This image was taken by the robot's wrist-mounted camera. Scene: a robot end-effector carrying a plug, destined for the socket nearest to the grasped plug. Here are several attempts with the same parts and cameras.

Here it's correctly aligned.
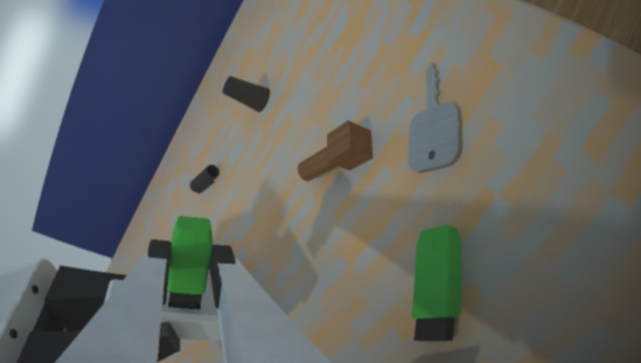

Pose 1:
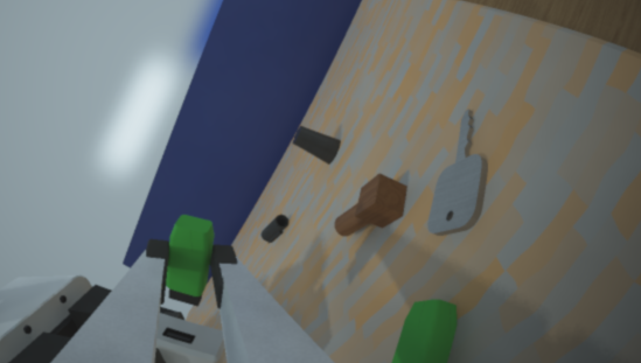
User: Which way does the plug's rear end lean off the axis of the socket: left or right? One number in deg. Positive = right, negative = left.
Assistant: 1
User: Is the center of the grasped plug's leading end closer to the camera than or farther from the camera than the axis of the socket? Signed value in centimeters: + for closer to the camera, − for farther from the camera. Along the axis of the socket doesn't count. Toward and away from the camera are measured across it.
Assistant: -0.5
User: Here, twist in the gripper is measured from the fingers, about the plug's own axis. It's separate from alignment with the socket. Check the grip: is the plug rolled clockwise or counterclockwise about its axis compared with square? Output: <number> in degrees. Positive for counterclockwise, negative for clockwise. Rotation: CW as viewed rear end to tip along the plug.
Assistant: -17

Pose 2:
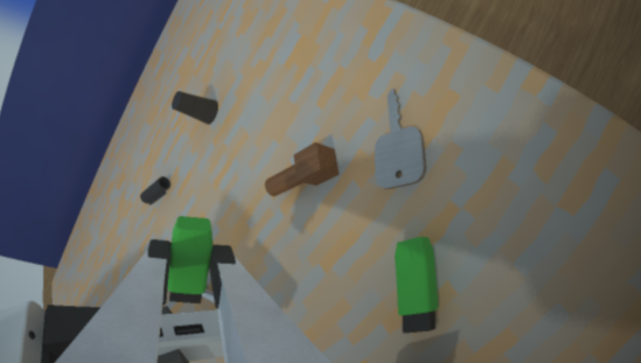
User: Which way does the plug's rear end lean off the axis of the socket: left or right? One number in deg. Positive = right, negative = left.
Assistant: 0
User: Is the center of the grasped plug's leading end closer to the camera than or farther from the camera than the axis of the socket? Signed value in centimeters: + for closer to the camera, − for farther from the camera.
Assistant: 0.1
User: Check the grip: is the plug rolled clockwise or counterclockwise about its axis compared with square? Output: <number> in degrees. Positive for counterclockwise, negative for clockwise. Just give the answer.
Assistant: 0

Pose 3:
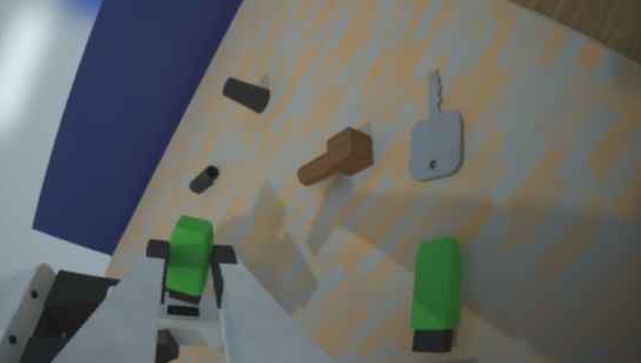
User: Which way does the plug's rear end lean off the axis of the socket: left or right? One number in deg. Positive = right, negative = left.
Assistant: 0
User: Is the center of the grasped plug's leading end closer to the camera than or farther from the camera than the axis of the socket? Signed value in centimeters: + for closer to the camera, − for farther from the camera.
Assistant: -0.3
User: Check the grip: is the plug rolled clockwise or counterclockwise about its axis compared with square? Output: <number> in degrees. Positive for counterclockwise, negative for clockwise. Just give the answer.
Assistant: -16

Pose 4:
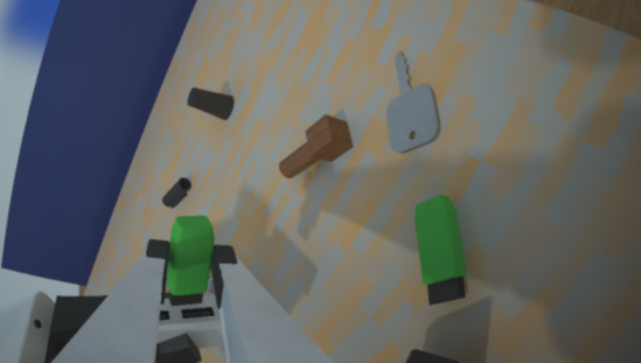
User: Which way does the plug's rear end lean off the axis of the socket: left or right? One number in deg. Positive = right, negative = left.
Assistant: 4
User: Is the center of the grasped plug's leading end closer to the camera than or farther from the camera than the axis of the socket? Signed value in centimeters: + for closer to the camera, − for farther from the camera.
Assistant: -0.1
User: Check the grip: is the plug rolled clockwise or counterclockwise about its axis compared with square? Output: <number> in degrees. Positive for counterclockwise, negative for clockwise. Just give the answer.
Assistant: 15

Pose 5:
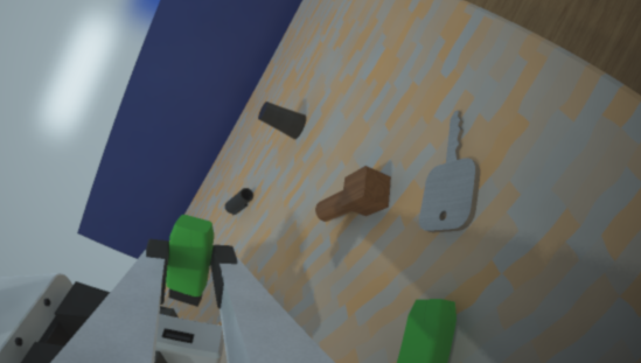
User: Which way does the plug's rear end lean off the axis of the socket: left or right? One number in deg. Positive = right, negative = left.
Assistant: 0
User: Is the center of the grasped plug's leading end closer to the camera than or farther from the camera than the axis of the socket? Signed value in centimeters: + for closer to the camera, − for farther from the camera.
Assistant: -0.6
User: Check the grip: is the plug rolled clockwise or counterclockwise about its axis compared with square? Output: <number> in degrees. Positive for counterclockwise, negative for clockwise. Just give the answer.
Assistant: -19

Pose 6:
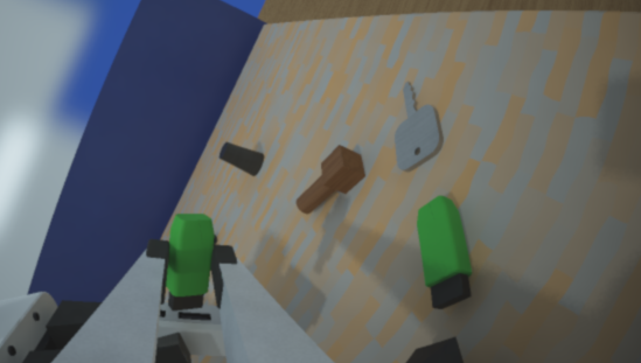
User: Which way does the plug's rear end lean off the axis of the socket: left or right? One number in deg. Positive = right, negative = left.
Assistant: 0
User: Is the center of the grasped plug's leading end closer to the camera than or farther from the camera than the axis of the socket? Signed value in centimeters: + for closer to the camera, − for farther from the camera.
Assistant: 0.3
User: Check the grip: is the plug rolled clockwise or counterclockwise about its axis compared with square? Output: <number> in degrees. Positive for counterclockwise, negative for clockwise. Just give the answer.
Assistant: 21

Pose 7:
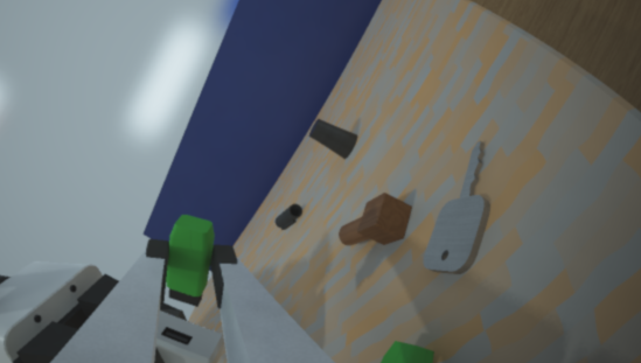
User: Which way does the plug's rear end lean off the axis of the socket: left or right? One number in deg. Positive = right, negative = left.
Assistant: 0
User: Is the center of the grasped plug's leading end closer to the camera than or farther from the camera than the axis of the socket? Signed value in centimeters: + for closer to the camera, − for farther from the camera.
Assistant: -0.1
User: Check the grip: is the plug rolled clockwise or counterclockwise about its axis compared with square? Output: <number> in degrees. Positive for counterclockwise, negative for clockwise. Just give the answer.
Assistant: -20
